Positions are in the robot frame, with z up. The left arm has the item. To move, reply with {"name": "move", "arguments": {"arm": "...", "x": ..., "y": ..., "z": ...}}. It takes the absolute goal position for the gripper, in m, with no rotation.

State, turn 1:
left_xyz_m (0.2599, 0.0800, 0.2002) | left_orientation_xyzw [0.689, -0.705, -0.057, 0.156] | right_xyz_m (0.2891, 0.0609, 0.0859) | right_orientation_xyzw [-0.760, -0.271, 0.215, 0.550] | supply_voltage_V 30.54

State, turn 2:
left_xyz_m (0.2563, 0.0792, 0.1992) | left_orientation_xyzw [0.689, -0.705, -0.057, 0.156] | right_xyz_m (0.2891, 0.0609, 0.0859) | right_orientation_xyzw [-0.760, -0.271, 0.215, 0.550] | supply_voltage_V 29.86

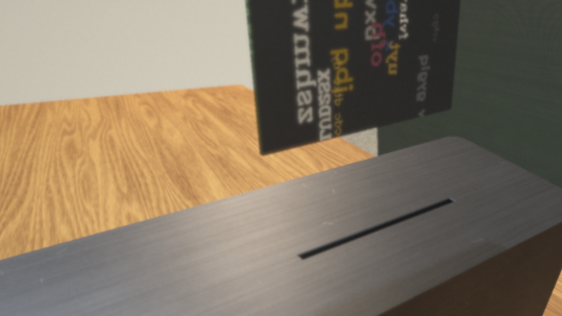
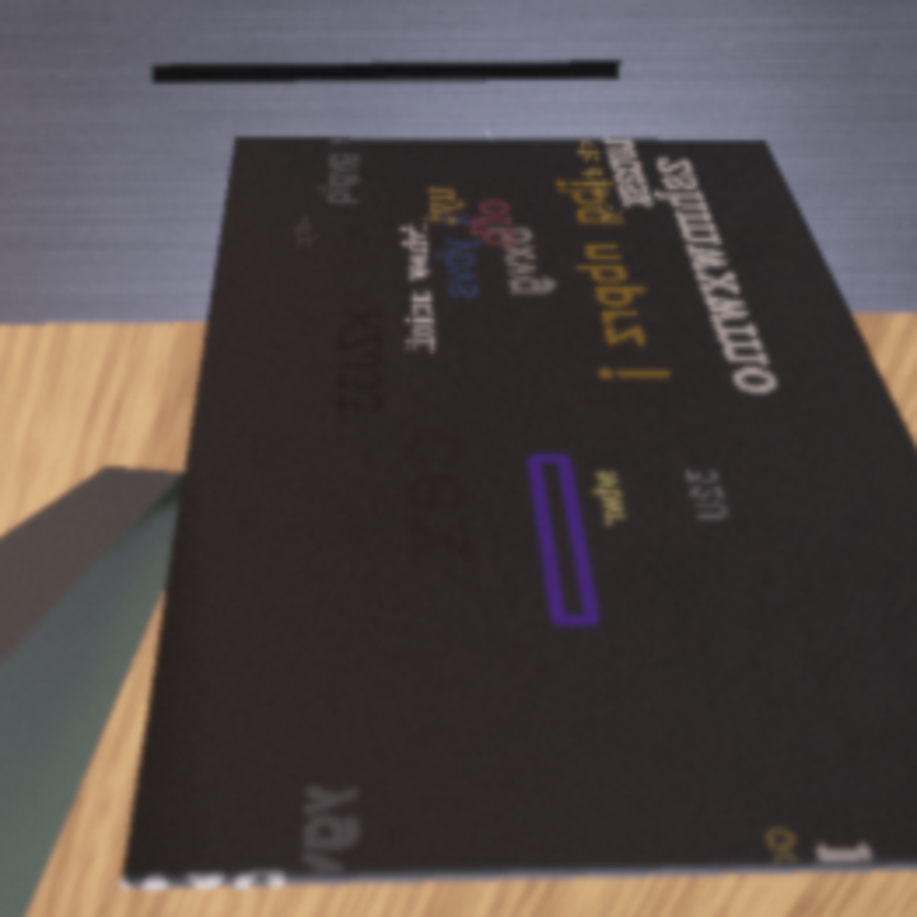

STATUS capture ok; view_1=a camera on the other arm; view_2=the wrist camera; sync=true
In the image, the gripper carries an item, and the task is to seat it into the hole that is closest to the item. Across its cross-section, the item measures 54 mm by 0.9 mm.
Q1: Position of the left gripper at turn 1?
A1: (0.2599, 0.0800, 0.2002)
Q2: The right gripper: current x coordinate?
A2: 0.2891
